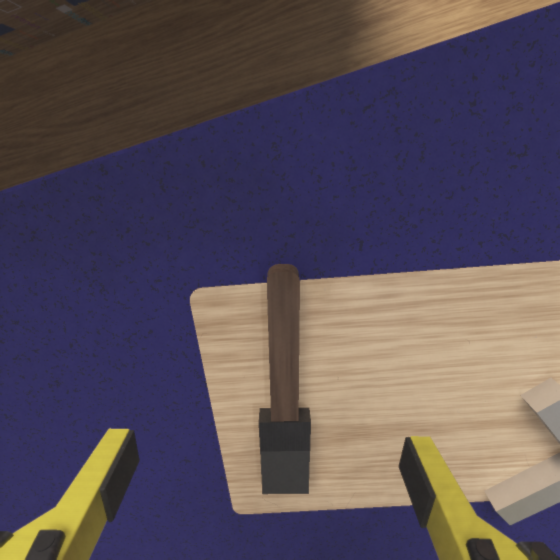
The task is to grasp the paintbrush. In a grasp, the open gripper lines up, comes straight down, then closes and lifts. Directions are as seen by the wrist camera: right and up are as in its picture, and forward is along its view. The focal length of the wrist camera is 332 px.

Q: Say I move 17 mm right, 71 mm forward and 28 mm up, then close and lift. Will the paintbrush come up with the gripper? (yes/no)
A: yes
